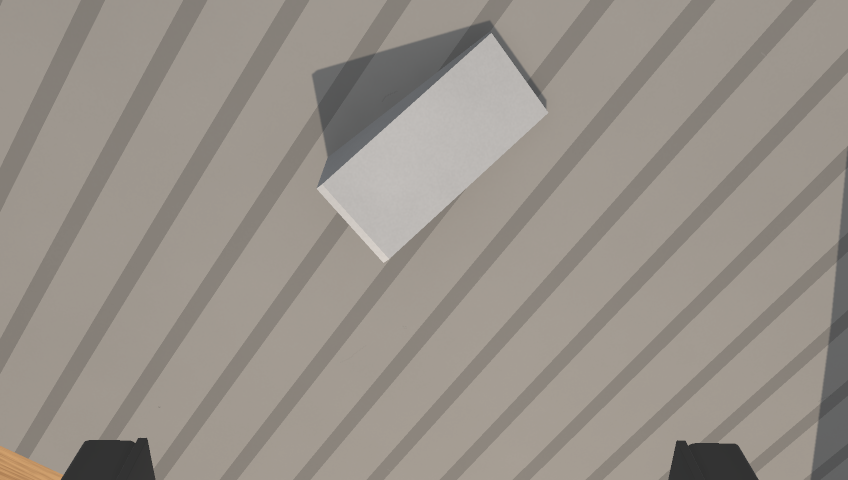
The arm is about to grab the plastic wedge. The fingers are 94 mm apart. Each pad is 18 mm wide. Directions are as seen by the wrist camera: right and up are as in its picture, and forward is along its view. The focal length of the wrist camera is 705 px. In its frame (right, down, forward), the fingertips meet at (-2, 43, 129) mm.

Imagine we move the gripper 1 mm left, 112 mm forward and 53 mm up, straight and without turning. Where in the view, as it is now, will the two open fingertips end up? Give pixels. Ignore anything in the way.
(277, 210) and (552, 213)

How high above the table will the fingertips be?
-21 mm

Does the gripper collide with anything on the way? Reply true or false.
true

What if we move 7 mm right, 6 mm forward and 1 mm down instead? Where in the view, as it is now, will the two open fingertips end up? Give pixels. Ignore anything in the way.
(203, 471) and (692, 473)

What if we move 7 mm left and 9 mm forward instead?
(138, 459) and (616, 461)

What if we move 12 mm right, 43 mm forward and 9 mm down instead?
(272, 453) and (657, 455)
